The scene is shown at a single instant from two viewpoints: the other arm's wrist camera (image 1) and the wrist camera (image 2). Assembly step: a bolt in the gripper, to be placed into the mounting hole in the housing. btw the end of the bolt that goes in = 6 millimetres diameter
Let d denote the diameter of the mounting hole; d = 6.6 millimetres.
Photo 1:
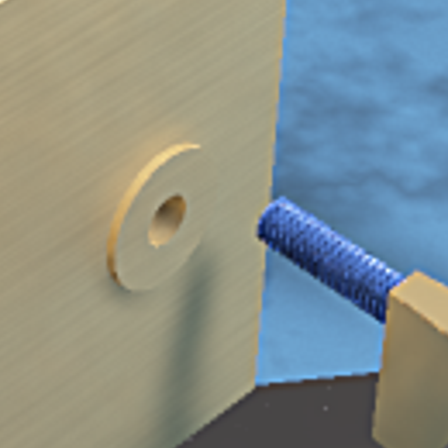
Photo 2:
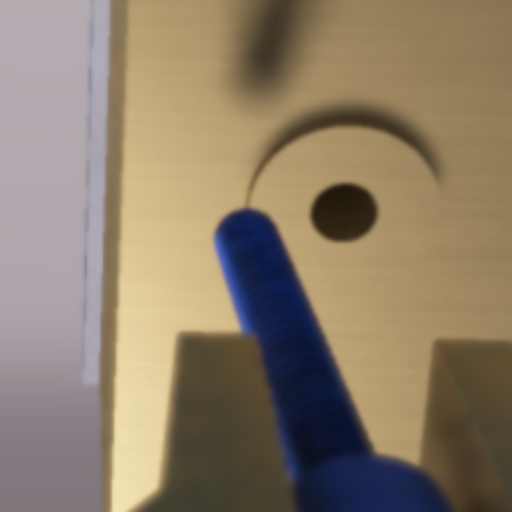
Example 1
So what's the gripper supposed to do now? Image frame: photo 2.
Tilt the bolt's rear end 4 deg to the left and 2 deg away from the viewer, pivoting on its tip. Shift the bolt 0.9 cm to the right and 0.6 cm away from the viewer. Then push it straight in.
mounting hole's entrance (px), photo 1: [167, 220]
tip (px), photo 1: [271, 218]
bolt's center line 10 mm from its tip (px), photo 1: [336, 262]
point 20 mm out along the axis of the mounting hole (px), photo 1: [304, 297]
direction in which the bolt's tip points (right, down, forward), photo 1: [-0.65, -0.48, 0.59]
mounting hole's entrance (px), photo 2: [344, 212]
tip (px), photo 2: [245, 236]
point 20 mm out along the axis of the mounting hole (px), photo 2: [407, 365]
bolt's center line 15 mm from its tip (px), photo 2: [287, 347]
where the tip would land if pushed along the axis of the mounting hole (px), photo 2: [234, 191]
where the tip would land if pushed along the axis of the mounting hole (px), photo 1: [225, 193]
